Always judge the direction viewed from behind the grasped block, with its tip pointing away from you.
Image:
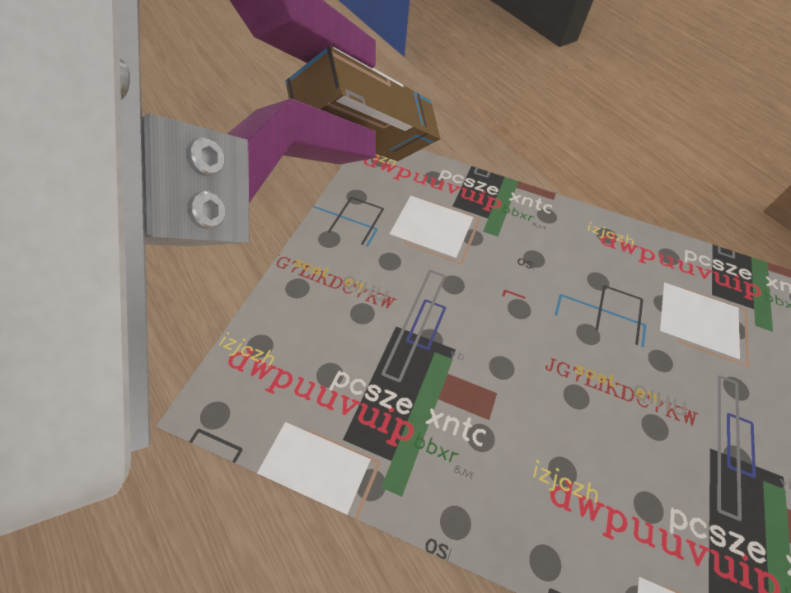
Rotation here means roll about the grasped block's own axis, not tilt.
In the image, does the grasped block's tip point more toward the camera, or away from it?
Away
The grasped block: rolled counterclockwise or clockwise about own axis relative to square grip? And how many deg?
Counterclockwise, 15.7°
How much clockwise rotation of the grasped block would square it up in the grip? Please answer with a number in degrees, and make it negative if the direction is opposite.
15.7
